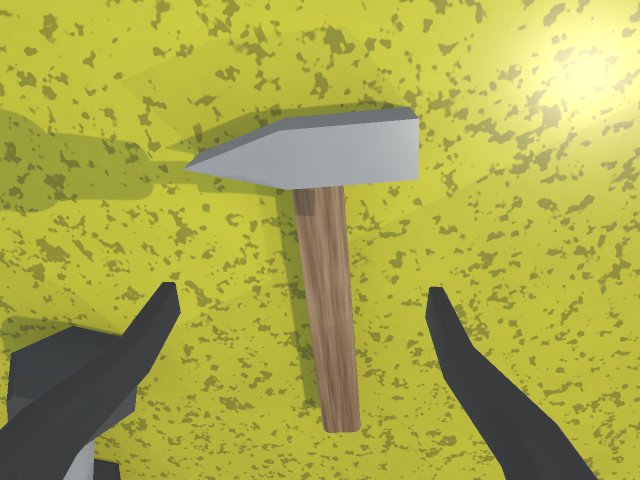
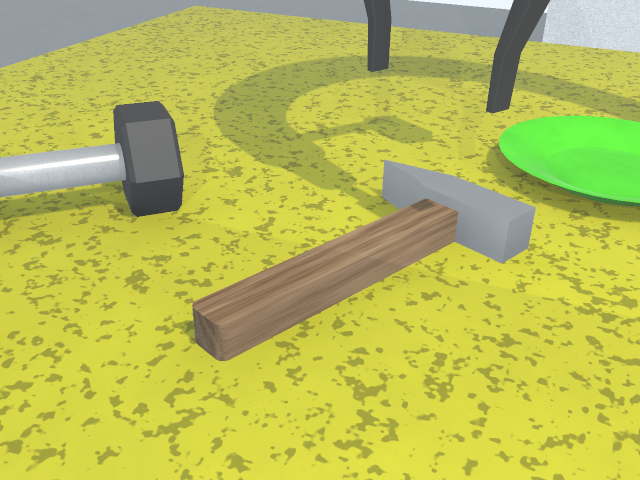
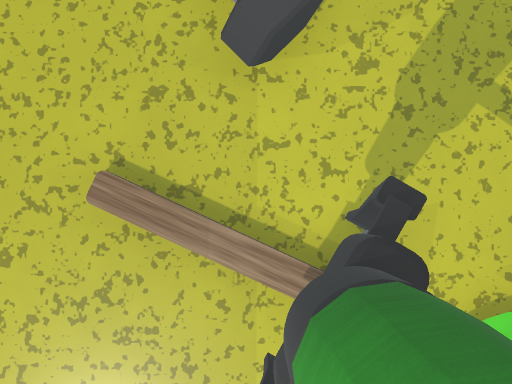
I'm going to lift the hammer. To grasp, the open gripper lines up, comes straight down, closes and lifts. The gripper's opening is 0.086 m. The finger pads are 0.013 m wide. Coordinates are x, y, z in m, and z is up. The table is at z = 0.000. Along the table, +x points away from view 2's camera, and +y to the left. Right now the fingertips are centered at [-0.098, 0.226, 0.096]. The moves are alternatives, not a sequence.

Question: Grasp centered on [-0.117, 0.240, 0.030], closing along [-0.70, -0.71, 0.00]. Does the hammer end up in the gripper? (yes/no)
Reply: no

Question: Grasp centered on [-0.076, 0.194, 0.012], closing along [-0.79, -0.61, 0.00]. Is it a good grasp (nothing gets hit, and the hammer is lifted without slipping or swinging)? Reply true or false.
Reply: false

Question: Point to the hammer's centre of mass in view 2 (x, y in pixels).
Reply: [449, 215]

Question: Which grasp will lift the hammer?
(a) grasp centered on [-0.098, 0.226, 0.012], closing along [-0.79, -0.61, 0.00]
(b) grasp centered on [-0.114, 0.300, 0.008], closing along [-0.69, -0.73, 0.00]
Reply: (a)

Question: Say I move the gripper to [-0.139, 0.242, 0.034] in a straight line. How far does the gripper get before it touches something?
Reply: All the way

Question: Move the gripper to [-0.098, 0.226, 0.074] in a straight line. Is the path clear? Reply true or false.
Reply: true
